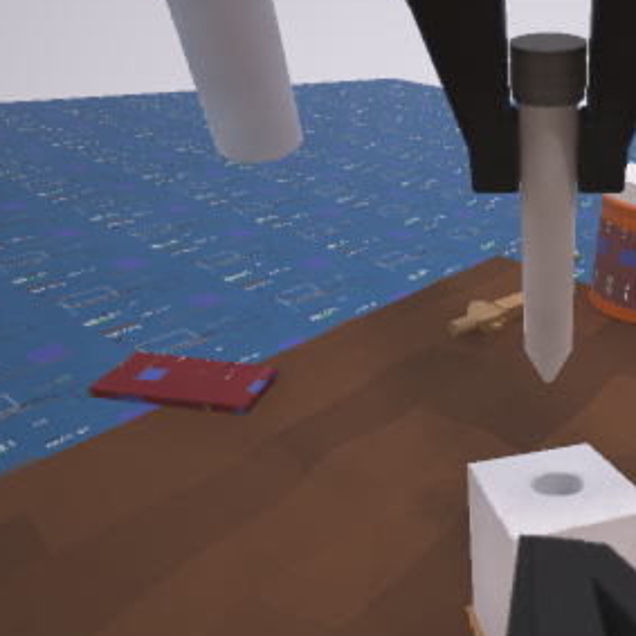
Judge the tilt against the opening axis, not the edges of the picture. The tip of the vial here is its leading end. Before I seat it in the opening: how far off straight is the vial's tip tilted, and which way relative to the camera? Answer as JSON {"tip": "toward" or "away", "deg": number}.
{"tip": "away", "deg": 24}

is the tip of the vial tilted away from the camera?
yes

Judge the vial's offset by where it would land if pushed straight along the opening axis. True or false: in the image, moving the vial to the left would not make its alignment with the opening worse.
False

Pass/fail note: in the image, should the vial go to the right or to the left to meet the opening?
To the right

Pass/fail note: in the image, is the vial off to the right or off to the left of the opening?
Off to the left
